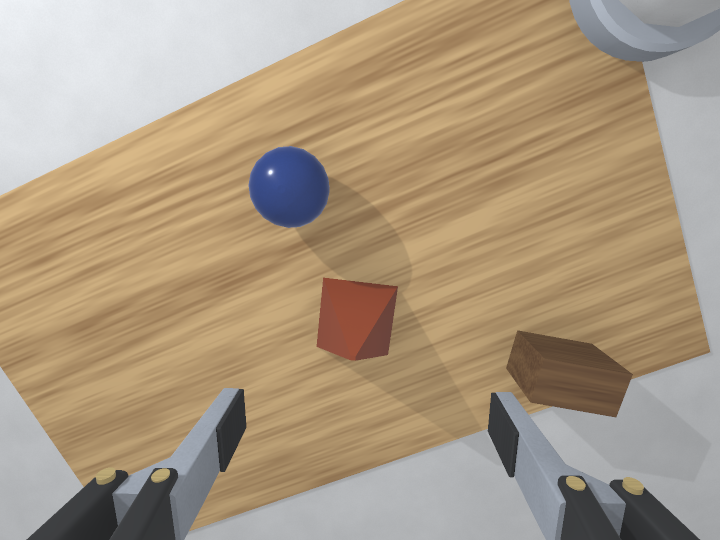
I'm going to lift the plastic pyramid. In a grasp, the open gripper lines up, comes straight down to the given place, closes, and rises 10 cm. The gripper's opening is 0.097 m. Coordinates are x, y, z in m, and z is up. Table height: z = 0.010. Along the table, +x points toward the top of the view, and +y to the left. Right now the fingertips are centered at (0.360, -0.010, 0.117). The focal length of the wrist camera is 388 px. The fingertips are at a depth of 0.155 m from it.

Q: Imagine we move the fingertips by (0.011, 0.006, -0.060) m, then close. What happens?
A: It's held firmly, and lifts cleanly.

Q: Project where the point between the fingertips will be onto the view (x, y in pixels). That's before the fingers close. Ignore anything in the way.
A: (355, 326)

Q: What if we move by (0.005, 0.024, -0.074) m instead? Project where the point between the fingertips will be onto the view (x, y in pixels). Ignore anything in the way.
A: (325, 328)

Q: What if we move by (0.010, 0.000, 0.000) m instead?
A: (366, 386)

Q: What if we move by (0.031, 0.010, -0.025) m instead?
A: (343, 315)

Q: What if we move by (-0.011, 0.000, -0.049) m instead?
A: (366, 373)

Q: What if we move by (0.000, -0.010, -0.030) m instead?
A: (387, 372)

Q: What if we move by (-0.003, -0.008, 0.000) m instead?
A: (387, 417)

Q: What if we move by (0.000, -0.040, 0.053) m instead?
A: (516, 530)

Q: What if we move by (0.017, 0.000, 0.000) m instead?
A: (366, 371)
